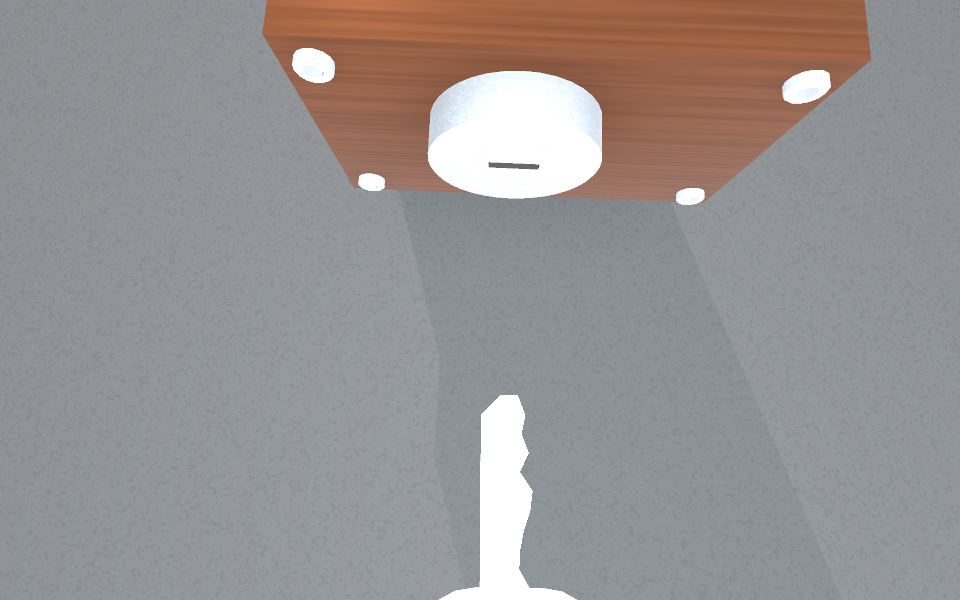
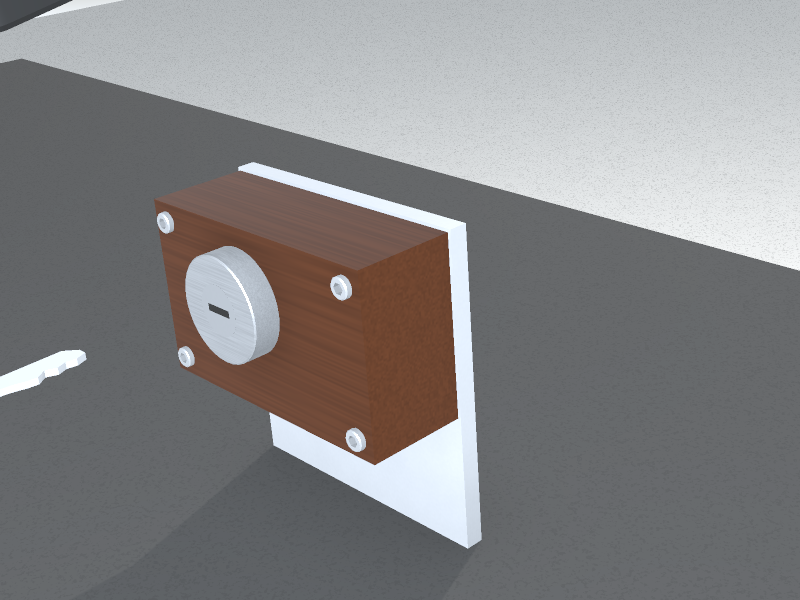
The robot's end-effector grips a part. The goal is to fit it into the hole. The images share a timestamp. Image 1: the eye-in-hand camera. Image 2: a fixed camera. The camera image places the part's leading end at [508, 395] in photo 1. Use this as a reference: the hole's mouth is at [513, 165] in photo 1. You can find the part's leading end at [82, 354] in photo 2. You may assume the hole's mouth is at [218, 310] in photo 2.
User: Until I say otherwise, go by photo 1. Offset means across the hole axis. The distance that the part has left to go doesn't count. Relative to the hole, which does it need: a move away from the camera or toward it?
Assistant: away

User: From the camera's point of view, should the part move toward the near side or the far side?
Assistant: Toward the far side.

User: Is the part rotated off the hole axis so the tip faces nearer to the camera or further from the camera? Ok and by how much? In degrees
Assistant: 0 degrees

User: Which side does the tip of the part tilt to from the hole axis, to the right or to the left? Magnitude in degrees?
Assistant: 2 degrees left

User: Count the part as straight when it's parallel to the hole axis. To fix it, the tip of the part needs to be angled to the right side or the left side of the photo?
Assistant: It needs to be angled to the right side.
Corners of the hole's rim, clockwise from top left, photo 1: [488, 161], [539, 164], [538, 169], [488, 167]
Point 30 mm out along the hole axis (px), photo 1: [507, 335]
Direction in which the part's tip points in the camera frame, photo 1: [0.01, -0.98, 0.19]
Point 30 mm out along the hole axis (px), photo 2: [119, 351]
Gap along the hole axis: 39.7 mm
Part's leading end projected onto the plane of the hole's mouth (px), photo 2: [218, 299]
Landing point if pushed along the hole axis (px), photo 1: [516, 157]
